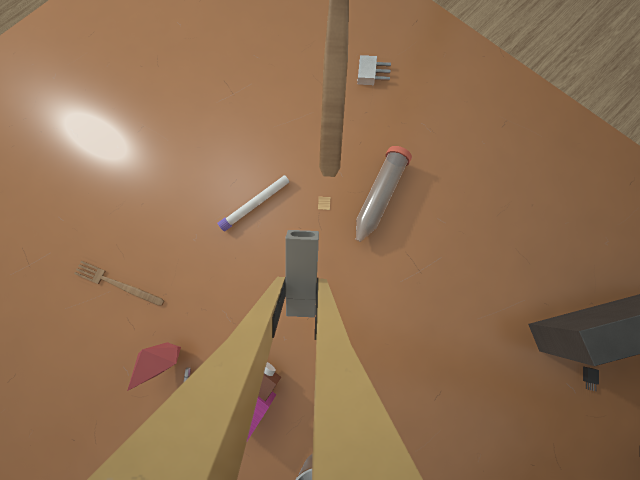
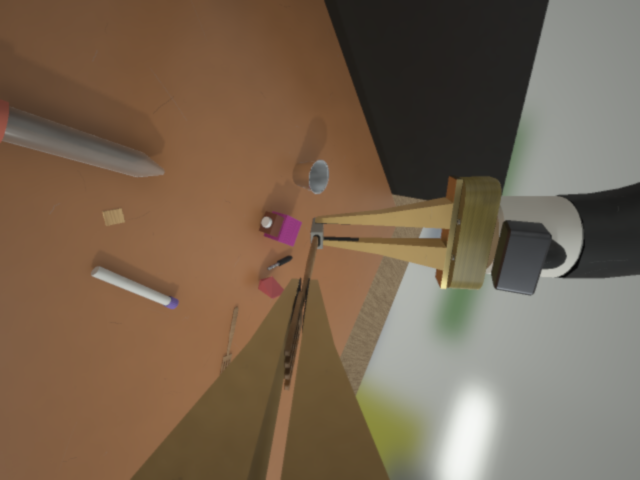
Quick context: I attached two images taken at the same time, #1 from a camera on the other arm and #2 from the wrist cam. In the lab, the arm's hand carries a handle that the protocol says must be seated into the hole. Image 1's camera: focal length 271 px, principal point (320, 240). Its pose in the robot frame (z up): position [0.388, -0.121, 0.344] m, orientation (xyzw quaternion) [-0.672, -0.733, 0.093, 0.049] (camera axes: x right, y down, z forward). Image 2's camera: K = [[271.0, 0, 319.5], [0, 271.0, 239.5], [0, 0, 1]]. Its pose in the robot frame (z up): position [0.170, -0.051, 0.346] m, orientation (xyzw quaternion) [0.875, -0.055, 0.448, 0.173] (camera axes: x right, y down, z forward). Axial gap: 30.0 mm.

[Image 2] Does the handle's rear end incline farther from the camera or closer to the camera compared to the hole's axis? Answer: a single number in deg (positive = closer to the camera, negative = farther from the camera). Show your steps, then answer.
If it were straight, the handle would be seen about 21° from end-on
It's seen about 21° from end-on
Its rear end leans 21 - 21 = 0°
So: 0
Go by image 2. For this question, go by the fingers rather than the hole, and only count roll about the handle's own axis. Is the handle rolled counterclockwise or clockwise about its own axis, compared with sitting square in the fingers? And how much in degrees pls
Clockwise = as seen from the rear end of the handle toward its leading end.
1° clockwise
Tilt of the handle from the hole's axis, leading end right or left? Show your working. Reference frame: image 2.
Leading end at (315, 240)
50 mm back along its center line: (309, 268)
If it were straight, that would be at (312, 268)
The difference has a component of 3.1 px left
At about 1.59 px/mm, that's 3.1 / 1.59 = 1.9 mm
Its rear end leans asin(1.9 / 50) = 2° that way, so its leading end points right
So: Right
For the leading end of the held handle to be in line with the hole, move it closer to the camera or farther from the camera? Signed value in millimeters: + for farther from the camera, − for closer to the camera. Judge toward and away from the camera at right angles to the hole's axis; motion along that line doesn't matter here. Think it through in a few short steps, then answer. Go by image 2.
Image 2: leading end at (315, 240), hole at (316, 240)
Image 1: leading end at (329, 176), hole at (302, 234)
Let g be the gap along the axis, d the offset away from image 2's camera, and s the offset to the right in image 2
s ≈ -1.1 mm
In image 2 it looks -0.3 mm out along the axis: 0.36 g + 0.93 d + 0.01 s = -0.3
In image 1 it looks 27.3 mm out along the axis: 0.92 g + 0.07 d - 0.38 s = 27.3
Solving: g = 30.1 mm, d = -12.0 mm
So: +12.0
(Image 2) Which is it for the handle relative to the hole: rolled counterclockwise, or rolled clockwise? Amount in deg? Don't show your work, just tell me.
5° clockwise
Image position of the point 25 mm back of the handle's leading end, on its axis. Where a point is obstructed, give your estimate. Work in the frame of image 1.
(332, 117)
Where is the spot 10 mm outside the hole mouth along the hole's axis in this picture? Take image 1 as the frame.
(303, 215)
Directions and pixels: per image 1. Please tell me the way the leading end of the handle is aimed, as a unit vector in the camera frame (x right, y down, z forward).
[-0.05, 0.93, 0.37]
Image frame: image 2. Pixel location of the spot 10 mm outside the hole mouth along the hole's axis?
(316, 244)
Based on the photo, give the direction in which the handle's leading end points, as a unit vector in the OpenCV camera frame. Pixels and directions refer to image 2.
[0.06, -0.35, 0.93]
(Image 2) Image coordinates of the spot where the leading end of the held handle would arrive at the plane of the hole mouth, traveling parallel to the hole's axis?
(316, 228)
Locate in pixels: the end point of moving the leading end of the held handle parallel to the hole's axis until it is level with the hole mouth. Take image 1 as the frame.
(325, 235)
